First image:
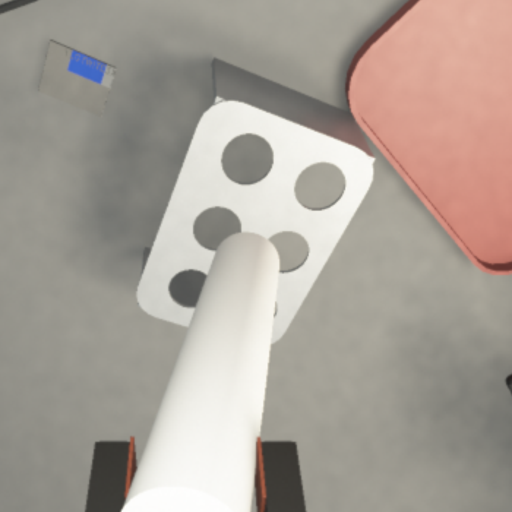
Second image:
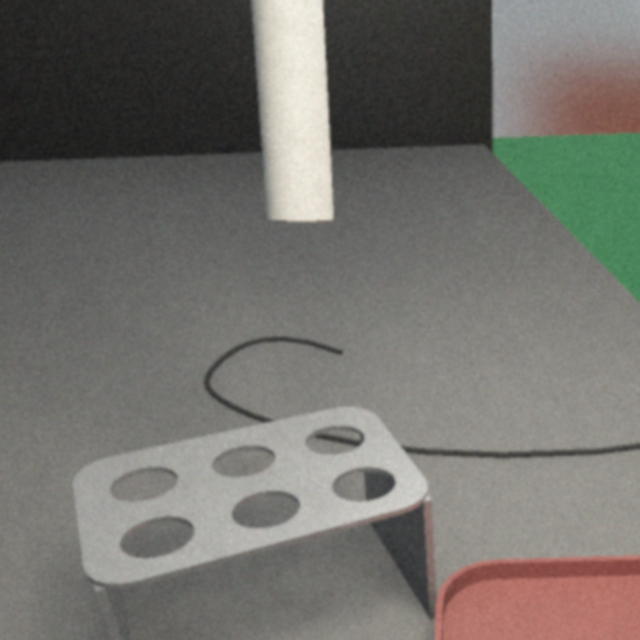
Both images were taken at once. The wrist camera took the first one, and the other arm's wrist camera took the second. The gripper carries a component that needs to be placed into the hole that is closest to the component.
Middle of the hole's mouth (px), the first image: (247, 159)
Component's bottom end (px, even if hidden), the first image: (246, 263)
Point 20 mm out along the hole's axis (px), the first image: (250, 179)
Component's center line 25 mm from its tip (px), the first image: (239, 293)
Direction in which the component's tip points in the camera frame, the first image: [0.16, -0.53, 0.83]
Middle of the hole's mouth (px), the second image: (335, 439)
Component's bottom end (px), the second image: (300, 221)
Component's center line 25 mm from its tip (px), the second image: (296, 145)
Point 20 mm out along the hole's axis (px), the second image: (330, 394)
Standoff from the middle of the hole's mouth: 85.0 mm
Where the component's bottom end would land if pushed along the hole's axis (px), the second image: (326, 435)
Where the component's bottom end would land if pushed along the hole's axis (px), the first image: (234, 160)

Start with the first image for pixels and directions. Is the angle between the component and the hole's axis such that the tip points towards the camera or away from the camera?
Away

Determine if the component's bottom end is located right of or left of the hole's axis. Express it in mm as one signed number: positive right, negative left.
-5.3

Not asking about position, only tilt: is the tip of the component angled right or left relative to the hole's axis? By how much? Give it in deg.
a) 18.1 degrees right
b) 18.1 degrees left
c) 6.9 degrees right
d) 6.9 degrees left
c

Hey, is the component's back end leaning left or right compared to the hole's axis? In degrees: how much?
6.9 degrees left
